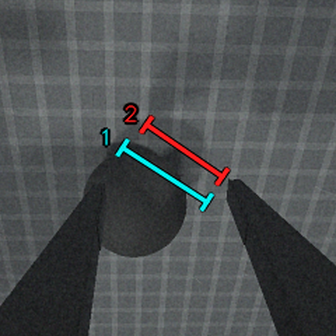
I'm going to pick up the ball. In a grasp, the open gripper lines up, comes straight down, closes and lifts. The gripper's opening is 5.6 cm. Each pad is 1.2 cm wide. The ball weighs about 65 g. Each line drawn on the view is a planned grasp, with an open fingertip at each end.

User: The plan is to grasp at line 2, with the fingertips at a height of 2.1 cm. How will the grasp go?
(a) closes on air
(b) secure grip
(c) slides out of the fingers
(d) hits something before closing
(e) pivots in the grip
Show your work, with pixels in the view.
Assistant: Open fingertips: [146, 124] and [222, 176]
Way in: clear.
Between the pads: nothing. They close 0.4 cm to the side of it.
Answer: a
